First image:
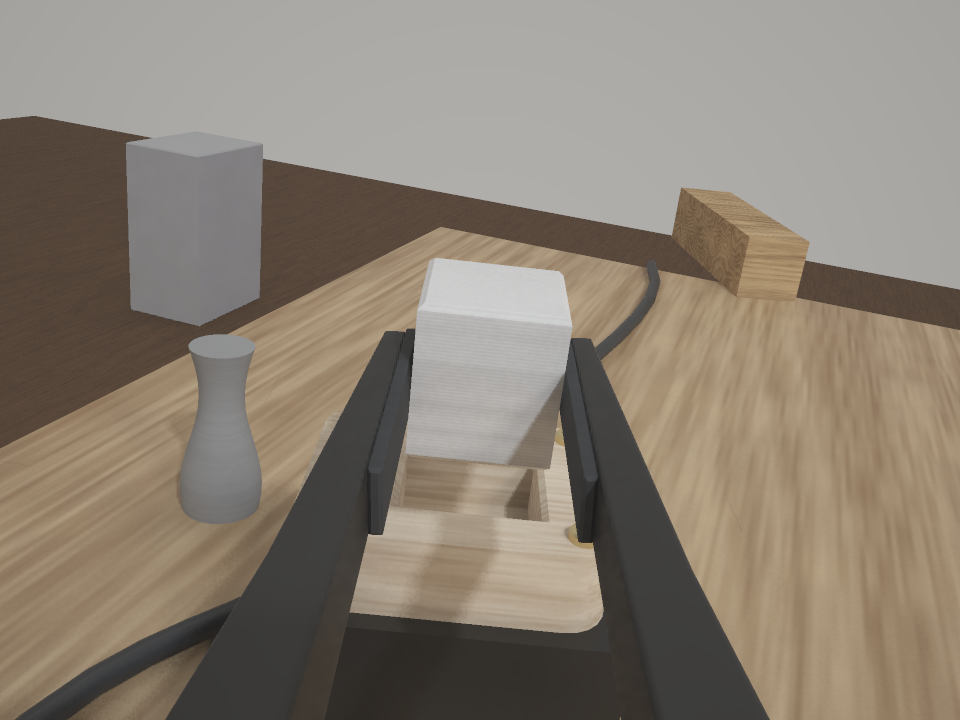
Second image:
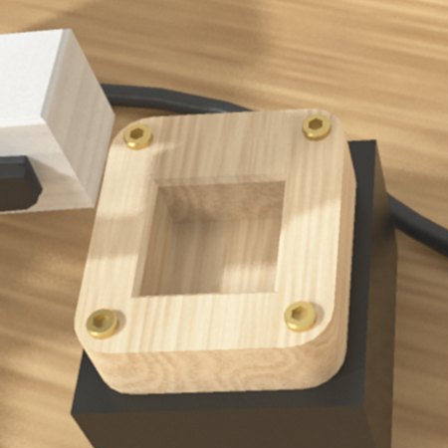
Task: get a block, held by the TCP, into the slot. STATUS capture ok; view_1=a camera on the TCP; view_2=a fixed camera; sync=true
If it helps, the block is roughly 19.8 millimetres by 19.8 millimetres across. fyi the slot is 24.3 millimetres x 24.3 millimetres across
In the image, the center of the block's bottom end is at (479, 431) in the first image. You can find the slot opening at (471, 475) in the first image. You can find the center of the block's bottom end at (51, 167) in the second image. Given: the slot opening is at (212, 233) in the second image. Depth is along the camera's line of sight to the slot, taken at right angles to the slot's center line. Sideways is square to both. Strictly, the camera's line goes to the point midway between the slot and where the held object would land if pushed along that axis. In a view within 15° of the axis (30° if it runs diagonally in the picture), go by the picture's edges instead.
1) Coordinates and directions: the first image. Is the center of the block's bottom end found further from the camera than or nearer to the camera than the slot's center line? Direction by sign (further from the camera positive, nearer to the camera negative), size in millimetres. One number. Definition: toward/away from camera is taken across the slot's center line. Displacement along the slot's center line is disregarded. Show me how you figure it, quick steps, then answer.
The first image: lower end at (479, 431), slot at (471, 475)
The second image: lower end at (51, 167), slot at (212, 233)
Let g be the gap along the axis, d the offset away from the first image's camera, and s the offset to the right in the first image
s ≈ 0.3 mm
In the first image it looks 6.4 mm out along the axis: 0.87 g + 0.49 d = 6.4
In the second image it looks -21.2 mm across the axis (right is positive): 0.9 d - 0.44 s = -21.2
Solving: g = 20.5 mm, d = -23.4 mm
=> -23.4

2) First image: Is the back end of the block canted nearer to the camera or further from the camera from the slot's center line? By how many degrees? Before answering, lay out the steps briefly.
Lower end at (479, 431)
20 mm back along its center line: (494, 305)
If it were straight, that would be at (494, 303)
The difference has a component of 2.0 px nearer to the camera
At about 2.28 px/mm, that's 2.0 / 2.28 = 0.9 mm
Its back end leans asin(0.9 / 20) = 3° that way, so its lower end points further from the camera
=> nearer, 3 degrees

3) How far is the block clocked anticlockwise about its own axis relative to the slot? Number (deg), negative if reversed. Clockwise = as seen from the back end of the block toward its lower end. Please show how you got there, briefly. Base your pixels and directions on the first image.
Across its lower end, its midline runs from (417, 425) to (540, 438)
Matched to the slot, that would run from (417, 425) to (540, 438)
So it's rolled about 0°
=> 0

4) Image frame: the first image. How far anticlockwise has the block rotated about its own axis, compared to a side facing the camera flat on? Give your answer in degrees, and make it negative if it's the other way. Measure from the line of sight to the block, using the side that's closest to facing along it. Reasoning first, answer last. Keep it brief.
Across its lower end, its midline runs from (417, 425) to (540, 438)
Square to the camera, that would run from (417, 424) to (540, 439)
So it's rolled about 2° anticlockwise
=> 2
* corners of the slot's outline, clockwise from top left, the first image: (409, 437), (536, 450), (543, 518), (397, 503)
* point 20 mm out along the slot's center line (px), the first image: (484, 372)
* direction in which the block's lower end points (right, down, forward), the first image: [-0.11, 0.91, 0.41]
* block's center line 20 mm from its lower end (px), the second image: (3, 88)
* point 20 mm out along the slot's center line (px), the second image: (185, 164)
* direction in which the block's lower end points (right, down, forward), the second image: [0.15, 0.59, 0.79]
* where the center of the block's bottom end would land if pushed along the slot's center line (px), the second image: (88, 236)
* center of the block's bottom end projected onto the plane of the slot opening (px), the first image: (464, 548)

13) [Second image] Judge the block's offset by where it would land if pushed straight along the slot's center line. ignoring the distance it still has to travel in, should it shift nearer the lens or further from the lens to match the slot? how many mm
nearer the lens, 11.4 mm

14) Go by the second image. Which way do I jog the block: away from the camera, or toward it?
toward

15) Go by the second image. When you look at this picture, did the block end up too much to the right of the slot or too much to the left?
left

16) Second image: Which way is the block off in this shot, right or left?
It's off to the left.
